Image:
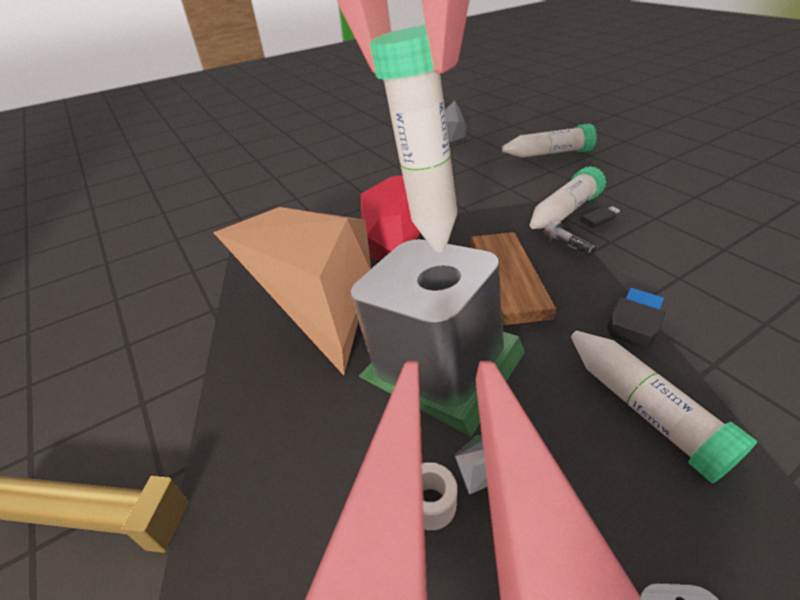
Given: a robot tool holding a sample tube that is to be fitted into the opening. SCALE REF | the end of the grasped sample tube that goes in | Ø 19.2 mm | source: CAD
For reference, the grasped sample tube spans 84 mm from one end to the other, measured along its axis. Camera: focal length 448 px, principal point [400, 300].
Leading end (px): [439, 249]
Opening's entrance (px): [439, 277]
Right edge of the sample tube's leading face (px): [445, 248]
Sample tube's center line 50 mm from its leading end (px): [421, 138]
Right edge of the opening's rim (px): [461, 274]
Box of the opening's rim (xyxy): [417, 265, 461, 290]
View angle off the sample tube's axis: 57 deg
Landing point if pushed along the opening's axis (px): [443, 273]
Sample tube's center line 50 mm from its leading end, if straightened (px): [422, 135]

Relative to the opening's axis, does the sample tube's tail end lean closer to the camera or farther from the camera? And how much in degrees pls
Closer, 3 deg

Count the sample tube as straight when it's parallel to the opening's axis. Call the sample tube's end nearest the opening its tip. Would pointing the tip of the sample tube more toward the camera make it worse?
No

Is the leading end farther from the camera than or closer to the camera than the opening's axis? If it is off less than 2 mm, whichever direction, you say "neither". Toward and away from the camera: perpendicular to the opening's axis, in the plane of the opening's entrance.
Farther
